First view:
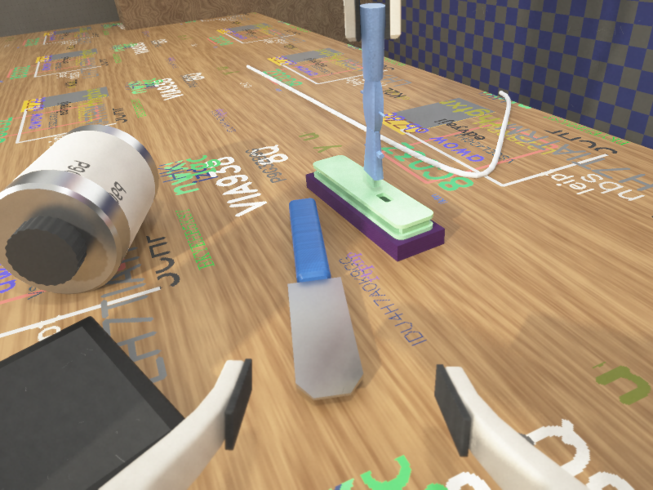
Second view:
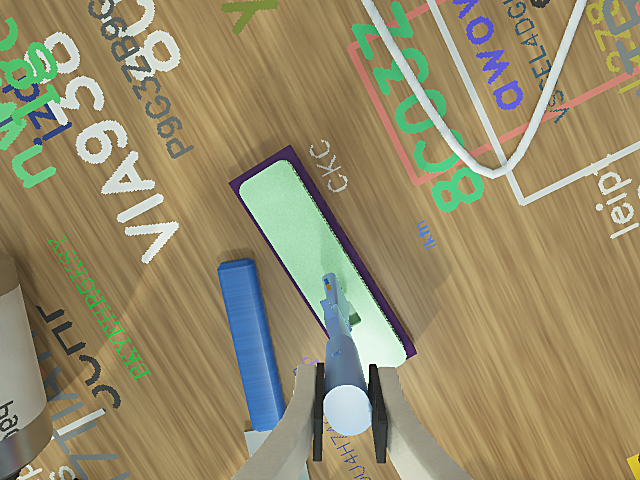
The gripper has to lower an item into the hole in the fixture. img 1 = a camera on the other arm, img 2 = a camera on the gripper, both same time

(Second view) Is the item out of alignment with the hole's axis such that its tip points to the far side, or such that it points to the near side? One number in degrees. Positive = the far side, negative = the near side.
-2

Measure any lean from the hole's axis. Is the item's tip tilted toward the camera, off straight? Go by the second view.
Yes.

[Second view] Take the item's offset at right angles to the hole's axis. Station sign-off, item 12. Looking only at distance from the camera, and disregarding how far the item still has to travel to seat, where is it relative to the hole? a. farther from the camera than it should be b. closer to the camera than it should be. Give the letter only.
b

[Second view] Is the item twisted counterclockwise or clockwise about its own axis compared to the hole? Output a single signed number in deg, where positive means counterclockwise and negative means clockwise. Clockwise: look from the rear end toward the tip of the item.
-8

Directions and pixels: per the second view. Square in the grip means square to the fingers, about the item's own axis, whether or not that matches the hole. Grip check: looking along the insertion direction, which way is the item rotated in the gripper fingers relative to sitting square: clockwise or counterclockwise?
Counterclockwise

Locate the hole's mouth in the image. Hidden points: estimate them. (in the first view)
x=385, y=197

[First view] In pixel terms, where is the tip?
x=373, y=183

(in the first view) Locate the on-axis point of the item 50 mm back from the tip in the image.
x=373, y=100

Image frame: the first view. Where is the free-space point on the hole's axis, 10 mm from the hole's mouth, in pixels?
x=384, y=181

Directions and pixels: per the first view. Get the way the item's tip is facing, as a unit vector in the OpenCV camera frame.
[0.06, 0.82, 0.57]

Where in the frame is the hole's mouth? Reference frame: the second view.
x=349, y=313

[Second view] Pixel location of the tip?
x=335, y=288

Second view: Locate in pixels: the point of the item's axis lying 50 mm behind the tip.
x=340, y=335

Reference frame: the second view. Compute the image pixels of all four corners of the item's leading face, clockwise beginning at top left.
x=325, y=280, x=335, y=275, x=345, y=296, x=334, y=300

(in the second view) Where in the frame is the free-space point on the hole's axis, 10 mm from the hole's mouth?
x=350, y=321

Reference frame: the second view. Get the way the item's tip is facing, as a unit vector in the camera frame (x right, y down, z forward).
[-0.02, -0.23, 0.97]

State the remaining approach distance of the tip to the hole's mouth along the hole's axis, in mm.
3.0 mm

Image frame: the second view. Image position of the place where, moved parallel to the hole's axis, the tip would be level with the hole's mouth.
x=335, y=286

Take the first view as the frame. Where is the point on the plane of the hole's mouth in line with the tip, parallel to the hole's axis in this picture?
x=373, y=188
